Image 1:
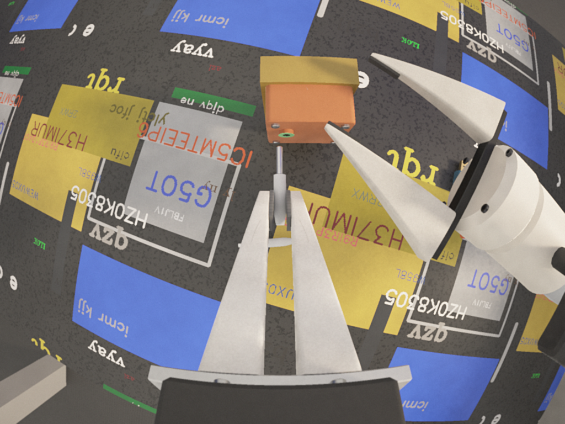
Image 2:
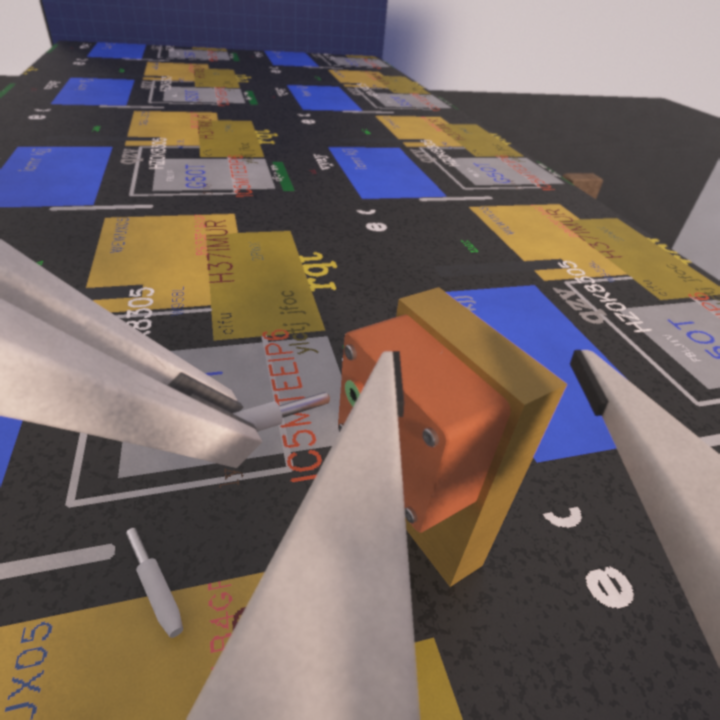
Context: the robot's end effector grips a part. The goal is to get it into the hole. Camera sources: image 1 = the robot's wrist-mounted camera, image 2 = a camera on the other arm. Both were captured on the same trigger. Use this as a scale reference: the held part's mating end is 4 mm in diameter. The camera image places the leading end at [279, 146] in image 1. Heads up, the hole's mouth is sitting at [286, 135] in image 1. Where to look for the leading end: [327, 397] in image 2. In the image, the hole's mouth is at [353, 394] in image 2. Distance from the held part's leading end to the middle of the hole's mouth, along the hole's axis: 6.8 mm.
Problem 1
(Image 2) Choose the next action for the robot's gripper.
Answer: Tilt the part's tail end 3 degrees down in the image and 4 degrees away from the camera, pivoting on its leading end. Move the part 2 mm down in the image and 4 mm towards the camera. Then push it straight in.
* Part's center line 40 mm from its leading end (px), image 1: [280, 212]
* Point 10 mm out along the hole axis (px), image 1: [286, 151]
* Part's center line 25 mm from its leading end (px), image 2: [255, 419]
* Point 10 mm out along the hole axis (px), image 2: [326, 405]
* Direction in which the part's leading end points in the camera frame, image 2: [0.83, -0.23, 0.51]
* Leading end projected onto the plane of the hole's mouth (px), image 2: [345, 390]
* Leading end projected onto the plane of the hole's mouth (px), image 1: [279, 136]
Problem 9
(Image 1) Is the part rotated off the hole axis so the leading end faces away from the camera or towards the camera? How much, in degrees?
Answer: Away, 5 degrees
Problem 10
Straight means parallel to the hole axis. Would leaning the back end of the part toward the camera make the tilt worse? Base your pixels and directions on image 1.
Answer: Yes
